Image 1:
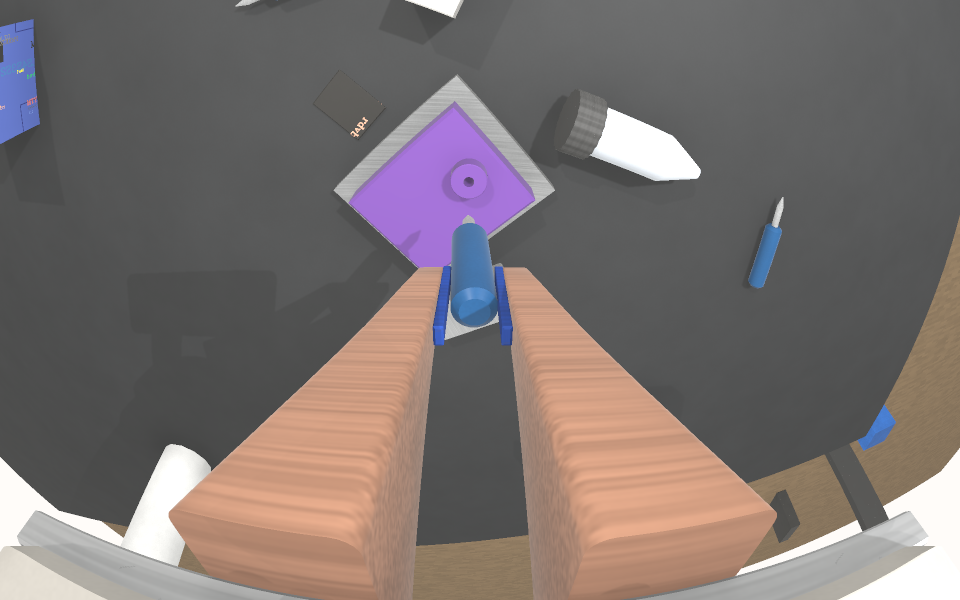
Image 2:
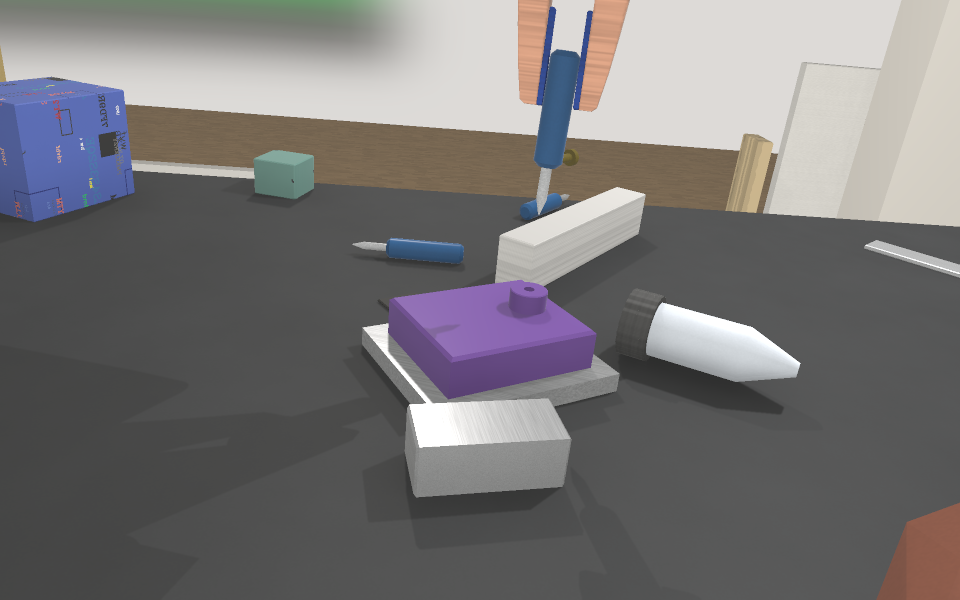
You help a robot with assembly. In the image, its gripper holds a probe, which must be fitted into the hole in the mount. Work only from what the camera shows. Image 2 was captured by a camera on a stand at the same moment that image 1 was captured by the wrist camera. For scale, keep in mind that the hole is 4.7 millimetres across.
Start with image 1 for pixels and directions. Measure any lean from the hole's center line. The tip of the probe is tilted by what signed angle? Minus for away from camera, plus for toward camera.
-4°
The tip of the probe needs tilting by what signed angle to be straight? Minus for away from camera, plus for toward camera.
+4°
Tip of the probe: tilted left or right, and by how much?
Left by 2°
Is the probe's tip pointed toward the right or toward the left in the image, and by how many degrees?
Toward the left, 2°
